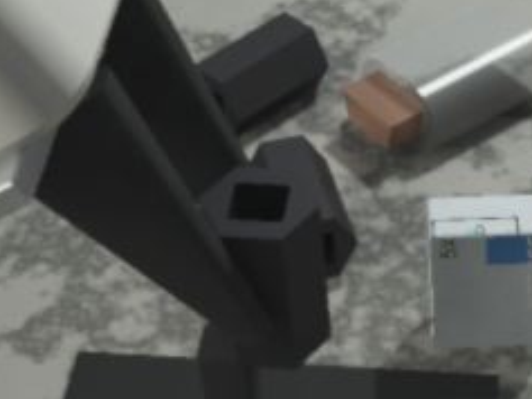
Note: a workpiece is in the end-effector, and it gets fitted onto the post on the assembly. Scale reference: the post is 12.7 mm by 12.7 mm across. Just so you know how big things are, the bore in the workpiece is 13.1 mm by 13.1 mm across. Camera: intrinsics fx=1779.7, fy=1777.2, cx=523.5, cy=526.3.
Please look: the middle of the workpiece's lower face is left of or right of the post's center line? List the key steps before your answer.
Bottom at [275, 333], post at [225, 342]
Gap along the axis ≈ 0.2 mm
Pushed straight on, it lands at [275, 334]
Its miss has a component of 50.7 px right
Scale that way ≈ 4.06 px/mm
Offset = 50.7 / 4.06 = 12.5 mm
Final answer: right
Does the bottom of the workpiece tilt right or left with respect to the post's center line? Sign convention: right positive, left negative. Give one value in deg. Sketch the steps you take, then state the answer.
Bottom at [275, 333]
30 mm back along its center line: [264, 243]
If it were straight, that would be at [264, 243]
The difference has a component of 0.0 px right
At about 4.27 px/mm, that's 0.0 / 4.27 = 0.0 mm
Its top leans asin(0.0 / 30) = 0° that way
Final answer: 0
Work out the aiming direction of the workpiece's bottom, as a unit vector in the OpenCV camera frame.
[-0.02, 0.63, 0.77]
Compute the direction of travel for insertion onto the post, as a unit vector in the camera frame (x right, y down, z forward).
[-0.02, 0.63, 0.77]
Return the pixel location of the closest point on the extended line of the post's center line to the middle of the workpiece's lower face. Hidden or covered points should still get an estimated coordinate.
[225, 341]
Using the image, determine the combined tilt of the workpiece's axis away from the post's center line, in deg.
0 degrees
